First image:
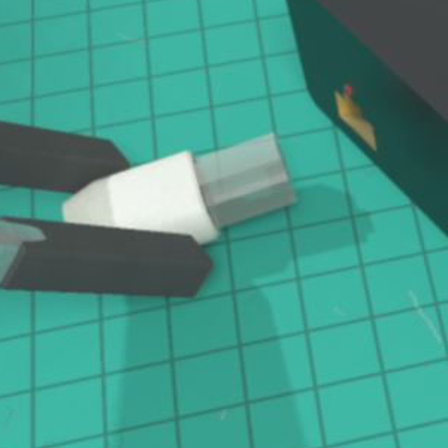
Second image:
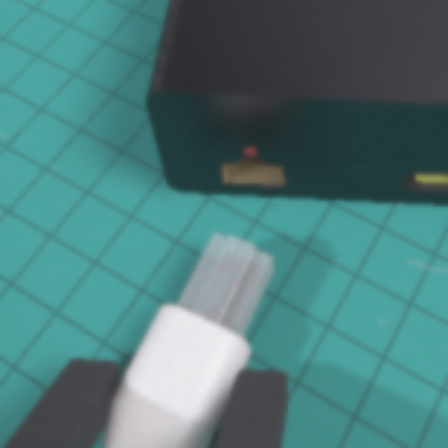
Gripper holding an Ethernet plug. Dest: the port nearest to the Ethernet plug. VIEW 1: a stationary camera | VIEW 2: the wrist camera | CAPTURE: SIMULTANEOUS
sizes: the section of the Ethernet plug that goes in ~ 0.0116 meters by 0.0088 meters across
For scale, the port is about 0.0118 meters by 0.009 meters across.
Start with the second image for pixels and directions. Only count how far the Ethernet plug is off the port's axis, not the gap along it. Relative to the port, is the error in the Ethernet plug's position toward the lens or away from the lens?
Away from the lens
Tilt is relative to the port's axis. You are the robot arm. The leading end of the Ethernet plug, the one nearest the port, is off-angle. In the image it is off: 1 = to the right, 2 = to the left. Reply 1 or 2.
1
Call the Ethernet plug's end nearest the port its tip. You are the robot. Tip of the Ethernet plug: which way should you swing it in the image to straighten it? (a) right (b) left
b
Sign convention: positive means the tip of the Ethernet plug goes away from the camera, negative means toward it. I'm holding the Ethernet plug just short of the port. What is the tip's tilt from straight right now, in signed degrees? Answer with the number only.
-8
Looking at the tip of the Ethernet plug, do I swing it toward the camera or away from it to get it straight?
Away
